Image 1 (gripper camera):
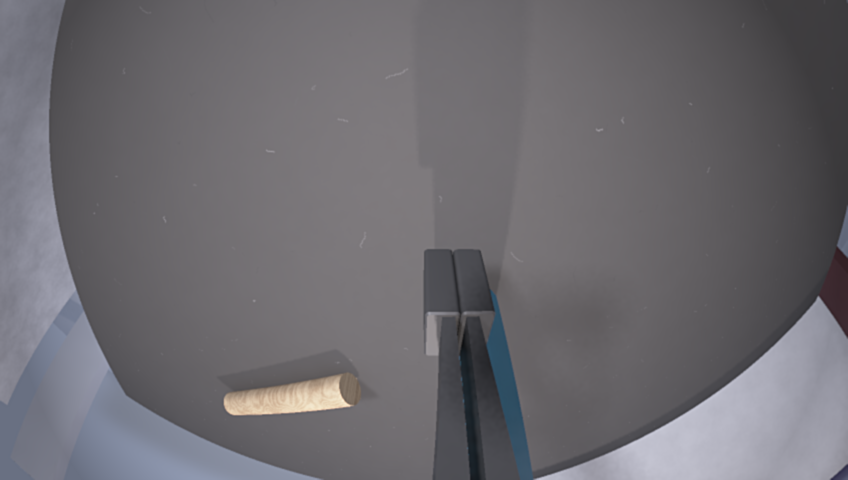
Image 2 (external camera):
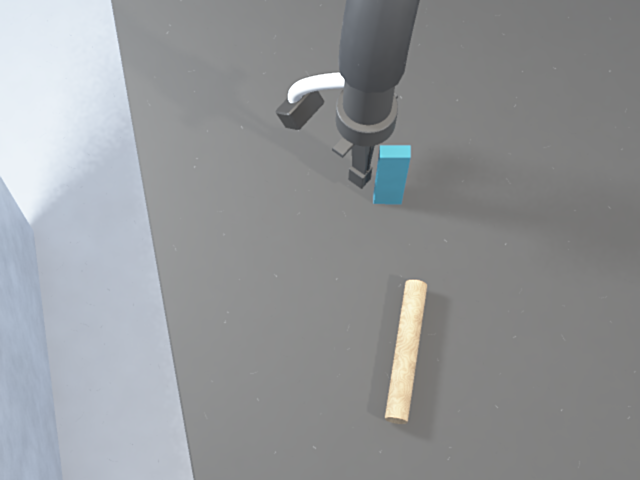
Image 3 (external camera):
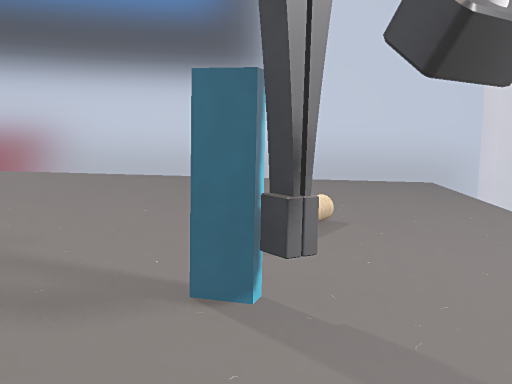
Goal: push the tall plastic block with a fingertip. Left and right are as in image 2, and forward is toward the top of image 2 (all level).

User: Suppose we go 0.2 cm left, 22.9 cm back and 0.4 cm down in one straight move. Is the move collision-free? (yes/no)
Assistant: yes
